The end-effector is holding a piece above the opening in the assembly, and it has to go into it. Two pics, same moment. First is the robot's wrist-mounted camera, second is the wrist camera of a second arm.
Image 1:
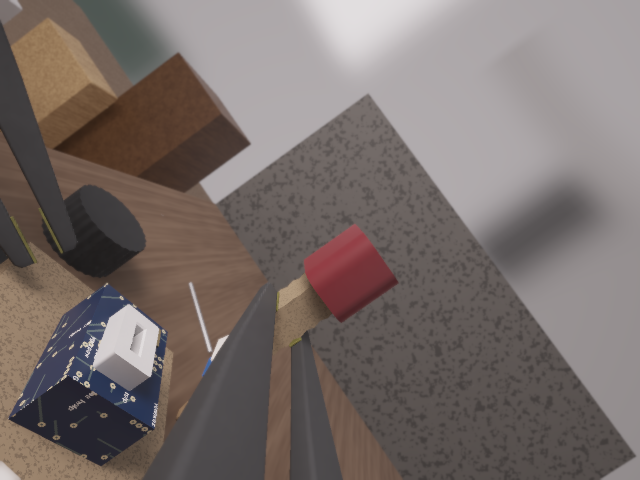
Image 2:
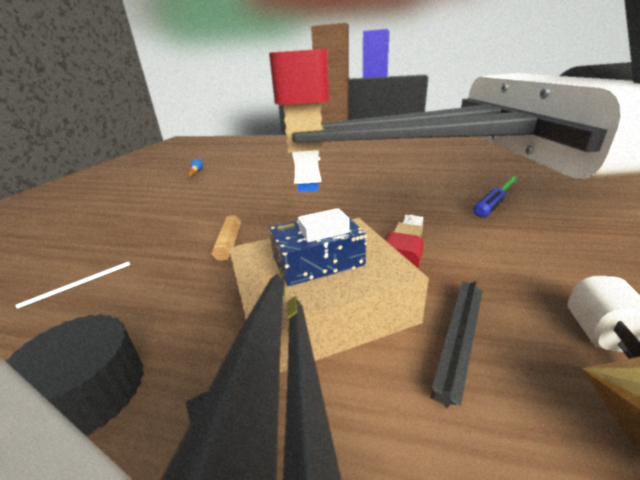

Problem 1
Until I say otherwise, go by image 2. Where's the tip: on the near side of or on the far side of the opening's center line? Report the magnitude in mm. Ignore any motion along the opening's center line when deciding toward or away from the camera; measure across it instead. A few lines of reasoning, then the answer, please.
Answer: Image 2: tip at (308, 190), opening at (323, 218)
Image 1: tip at (207, 369), opening at (138, 338)
Let g be the gap along the axis, d the offset away from image 2's camera, and s the offset to the right in image 2
s ≈ -7.4 mm
In image 2 it looks 16.8 mm out along the axis: 0.9 g + 0.44 d + 0.01 s = 16.8
In image 1 it looks 23.0 mm across the axis (down is positive): 0.99 d + 0.13 s = 23.0
Solving: g = 6.9 mm, d = 24.2 mm
=> far side, 24.2 mm
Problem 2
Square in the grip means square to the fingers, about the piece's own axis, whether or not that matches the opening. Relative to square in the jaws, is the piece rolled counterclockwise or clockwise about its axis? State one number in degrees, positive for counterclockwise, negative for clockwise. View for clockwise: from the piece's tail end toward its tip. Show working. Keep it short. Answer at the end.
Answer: Across its tip, its midline runs from (298, 191) to (317, 189)
Square in the fingers, that would run from (298, 191) to (317, 189)
So it's rolled about 0°
=> 0
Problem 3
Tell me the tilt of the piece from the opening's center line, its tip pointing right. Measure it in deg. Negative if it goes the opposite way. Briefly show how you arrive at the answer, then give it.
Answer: Tip at (308, 190)
50 mm back along its center line: (301, 100)
If it were straight, that would be at (301, 100)
The difference has a component of 0.4 px right
At about 1.93 px/mm, that's 0.4 / 1.93 = 0.2 mm
Its tail end leans asin(0.2 / 50) = 0° that way
=> 0
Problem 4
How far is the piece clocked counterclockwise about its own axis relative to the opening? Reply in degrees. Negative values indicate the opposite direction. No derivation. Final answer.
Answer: -18
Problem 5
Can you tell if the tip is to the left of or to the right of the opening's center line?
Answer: left
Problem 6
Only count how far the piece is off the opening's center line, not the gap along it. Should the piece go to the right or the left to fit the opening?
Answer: It should go to the right.
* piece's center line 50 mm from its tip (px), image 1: (322, 288)
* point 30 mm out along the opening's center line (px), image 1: (212, 285)
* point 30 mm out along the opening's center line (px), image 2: (320, 163)
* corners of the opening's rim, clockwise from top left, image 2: (311, 219), (333, 214), (335, 216), (313, 221)
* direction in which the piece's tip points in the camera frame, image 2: [0.06, 0.87, 0.49]
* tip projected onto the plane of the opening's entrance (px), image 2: (309, 201)
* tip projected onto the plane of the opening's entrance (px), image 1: (192, 380)
